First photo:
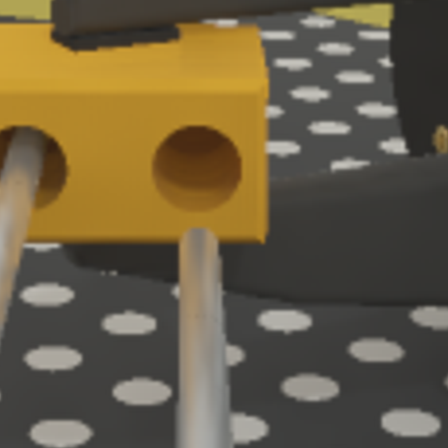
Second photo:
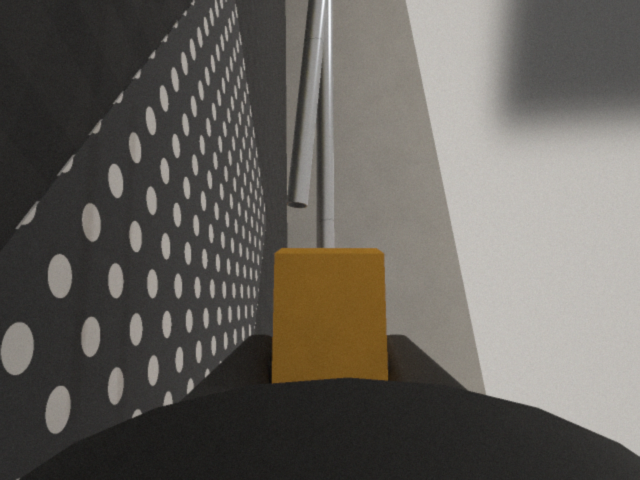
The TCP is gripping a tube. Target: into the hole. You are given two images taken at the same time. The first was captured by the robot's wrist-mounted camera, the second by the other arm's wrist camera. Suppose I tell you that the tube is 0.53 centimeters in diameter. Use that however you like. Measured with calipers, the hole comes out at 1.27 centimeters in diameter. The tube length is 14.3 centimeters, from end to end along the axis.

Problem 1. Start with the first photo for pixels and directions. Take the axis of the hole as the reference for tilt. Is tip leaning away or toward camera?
away

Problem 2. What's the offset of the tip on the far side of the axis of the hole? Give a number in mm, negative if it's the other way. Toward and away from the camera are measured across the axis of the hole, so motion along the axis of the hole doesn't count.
7.2

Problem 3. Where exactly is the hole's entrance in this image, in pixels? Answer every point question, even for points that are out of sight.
[196, 169]

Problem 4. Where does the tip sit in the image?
[198, 246]

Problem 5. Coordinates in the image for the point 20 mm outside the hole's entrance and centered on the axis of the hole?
[198, 211]

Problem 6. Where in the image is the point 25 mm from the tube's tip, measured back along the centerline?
[200, 293]

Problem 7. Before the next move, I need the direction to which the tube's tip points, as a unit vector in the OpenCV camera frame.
[-0.02, -0.24, 0.97]

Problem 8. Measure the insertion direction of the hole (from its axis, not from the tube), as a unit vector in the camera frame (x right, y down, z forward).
[-0.02, -0.32, 0.95]

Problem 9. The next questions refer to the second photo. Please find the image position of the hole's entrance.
[326, 255]

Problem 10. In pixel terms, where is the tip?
[296, 205]

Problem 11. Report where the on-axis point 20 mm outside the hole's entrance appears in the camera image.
[326, 176]

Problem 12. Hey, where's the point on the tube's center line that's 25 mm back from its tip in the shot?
[306, 111]

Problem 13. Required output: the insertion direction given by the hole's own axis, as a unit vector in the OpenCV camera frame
[0.00, 0.98, -0.22]

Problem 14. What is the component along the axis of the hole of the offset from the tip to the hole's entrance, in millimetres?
12.4

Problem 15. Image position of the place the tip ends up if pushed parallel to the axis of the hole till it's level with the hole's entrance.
[296, 255]

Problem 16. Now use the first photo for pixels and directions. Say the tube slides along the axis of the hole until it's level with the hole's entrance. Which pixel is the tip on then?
[198, 218]
